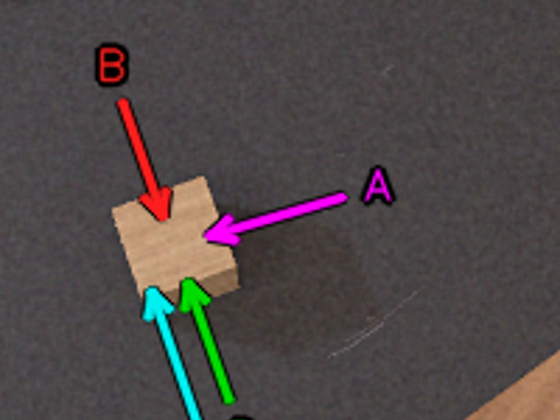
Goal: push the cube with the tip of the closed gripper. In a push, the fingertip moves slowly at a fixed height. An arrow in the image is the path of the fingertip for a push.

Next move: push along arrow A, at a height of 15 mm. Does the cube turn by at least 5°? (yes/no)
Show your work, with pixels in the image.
The push goes from (342, 197) to (210, 235).
In the image, it goes mostly left.
The center of mass is at (176, 248).
The push's line passes through the center of mass.
Pushing left, through the center of mass, slides it with almost no turn.
Answer: no
